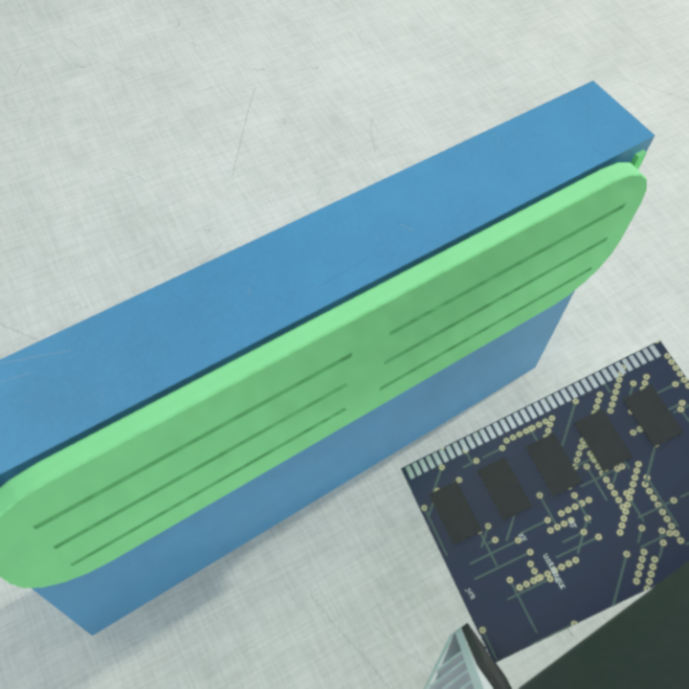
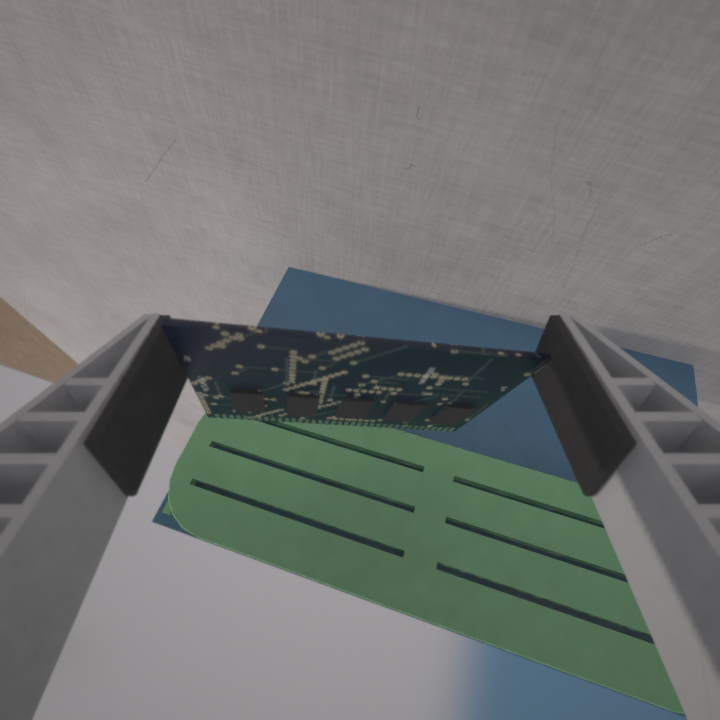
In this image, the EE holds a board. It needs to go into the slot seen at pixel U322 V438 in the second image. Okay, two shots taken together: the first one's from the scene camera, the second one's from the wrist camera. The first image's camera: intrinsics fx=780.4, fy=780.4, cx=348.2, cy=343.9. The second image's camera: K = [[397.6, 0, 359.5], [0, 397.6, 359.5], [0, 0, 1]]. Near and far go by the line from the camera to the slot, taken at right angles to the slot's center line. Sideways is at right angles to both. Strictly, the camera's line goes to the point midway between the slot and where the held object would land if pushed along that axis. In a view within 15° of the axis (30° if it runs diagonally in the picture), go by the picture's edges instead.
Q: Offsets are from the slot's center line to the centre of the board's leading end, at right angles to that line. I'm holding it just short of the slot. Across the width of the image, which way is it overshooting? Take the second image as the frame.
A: To the right.
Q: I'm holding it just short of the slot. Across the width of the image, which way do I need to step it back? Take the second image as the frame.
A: To the left.
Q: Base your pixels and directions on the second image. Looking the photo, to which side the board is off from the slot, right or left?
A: Right
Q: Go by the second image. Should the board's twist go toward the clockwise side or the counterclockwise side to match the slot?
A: clockwise
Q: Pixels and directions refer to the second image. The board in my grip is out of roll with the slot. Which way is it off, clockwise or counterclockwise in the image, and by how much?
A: Counterclockwise, by 17°.
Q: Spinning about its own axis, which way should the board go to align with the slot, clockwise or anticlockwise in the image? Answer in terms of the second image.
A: It should go clockwise.
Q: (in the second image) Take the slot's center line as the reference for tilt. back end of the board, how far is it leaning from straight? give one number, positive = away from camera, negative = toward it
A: -5°
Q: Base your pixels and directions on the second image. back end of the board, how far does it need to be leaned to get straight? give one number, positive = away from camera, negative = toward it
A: +5°
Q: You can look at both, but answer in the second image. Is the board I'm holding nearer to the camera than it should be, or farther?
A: It's nearer than it should be.
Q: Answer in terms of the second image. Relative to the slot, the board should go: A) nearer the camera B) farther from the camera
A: B
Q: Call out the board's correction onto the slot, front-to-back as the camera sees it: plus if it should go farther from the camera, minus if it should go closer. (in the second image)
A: +5.2 mm
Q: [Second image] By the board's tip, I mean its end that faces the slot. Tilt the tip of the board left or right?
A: Right
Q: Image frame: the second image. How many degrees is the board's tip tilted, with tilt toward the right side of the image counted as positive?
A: -9°
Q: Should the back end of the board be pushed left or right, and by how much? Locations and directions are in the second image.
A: Left, 9°
